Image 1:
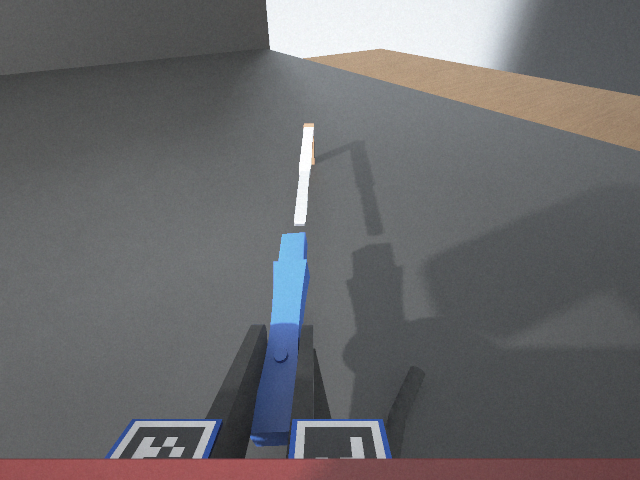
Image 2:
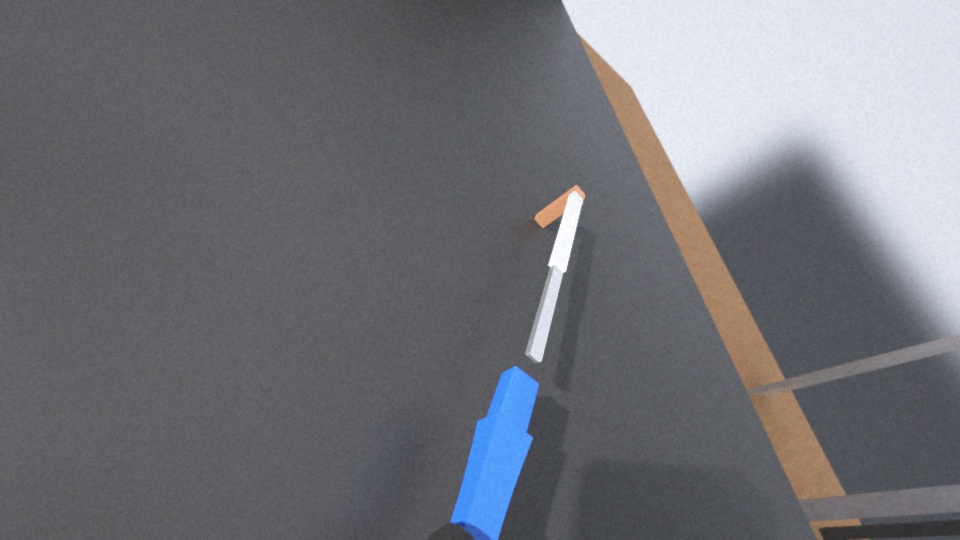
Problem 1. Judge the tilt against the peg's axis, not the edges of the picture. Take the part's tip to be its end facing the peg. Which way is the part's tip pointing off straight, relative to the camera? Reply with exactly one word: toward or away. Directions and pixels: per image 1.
toward
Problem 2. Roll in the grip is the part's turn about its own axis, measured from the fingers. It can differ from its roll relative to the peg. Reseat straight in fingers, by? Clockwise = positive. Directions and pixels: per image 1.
+6°
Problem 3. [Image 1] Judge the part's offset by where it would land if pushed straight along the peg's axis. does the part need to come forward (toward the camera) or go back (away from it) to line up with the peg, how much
forward, 1.7 mm
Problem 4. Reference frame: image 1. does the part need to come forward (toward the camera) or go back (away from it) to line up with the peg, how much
forward, 1.7 mm
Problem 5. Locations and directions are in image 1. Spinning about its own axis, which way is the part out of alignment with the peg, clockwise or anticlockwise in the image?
It's out anticlockwise.
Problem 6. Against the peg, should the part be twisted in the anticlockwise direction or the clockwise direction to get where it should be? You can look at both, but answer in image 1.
clockwise
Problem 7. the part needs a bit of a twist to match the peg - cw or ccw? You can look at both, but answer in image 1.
cw
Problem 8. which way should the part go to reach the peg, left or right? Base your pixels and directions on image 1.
right
